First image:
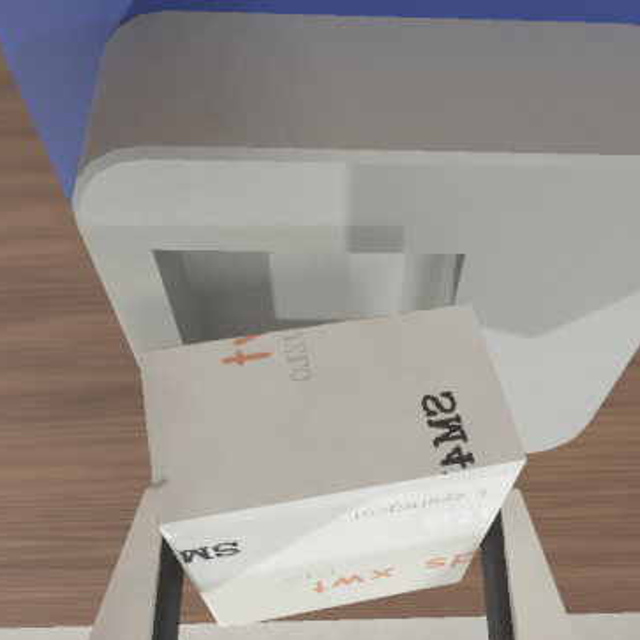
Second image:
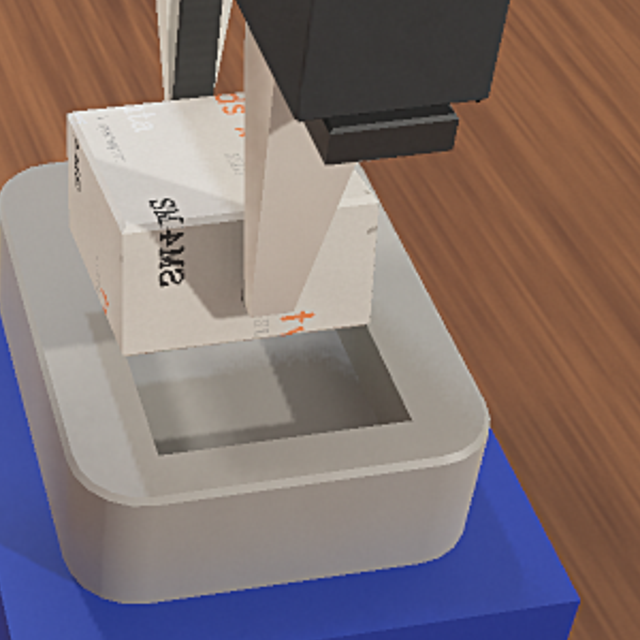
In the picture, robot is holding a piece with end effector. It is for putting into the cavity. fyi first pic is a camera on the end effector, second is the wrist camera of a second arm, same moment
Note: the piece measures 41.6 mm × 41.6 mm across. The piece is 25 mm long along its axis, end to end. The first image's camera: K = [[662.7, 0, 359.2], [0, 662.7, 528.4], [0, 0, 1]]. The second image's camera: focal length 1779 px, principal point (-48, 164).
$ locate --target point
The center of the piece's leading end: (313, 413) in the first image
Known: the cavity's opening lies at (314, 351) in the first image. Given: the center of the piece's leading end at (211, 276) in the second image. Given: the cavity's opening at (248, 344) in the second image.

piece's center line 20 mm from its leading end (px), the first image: (339, 532)
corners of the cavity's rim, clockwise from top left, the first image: (151, 249), (465, 254), (426, 421), (207, 420)
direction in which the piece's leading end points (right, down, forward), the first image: [-0.21, -0.90, 0.37]
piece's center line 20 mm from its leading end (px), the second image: (214, 176)
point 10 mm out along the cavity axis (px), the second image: (253, 305)
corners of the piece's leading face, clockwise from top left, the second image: (75, 232), (286, 207), (362, 325), (127, 356)
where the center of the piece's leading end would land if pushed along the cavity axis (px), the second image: (204, 349)
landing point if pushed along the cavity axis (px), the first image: (314, 319)
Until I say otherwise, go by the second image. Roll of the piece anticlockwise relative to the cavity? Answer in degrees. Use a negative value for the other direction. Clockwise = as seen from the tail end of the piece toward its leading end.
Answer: 0.0
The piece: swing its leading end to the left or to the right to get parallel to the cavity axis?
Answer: left
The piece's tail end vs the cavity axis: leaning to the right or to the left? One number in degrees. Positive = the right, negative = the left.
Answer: -3.9
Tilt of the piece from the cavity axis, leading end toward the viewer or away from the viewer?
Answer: toward
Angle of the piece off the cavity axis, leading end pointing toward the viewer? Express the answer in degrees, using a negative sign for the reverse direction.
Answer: 10.6
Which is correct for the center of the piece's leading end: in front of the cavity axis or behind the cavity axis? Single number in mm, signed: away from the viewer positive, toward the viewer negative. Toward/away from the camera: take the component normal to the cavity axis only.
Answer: -2.6
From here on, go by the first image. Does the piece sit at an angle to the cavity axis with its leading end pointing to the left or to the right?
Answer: left
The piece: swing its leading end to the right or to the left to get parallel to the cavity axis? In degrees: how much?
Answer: right, 11.2 degrees
